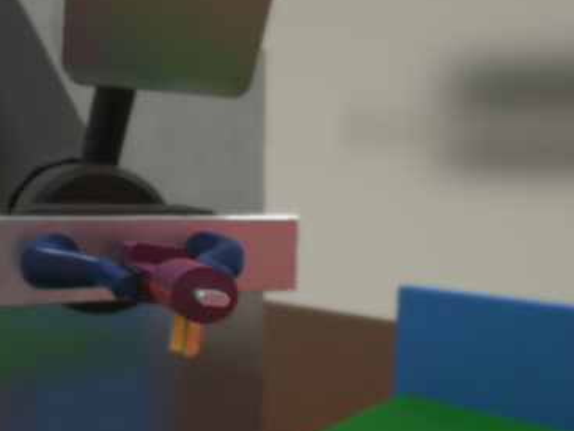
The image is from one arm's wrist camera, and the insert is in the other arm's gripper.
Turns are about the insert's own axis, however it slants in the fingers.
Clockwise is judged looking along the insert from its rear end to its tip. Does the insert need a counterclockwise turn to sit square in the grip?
No
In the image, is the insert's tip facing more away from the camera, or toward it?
Toward
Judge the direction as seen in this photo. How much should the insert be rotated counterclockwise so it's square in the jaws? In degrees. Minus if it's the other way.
+8
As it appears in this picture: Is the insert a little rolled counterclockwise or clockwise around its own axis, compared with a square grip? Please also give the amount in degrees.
8° clockwise
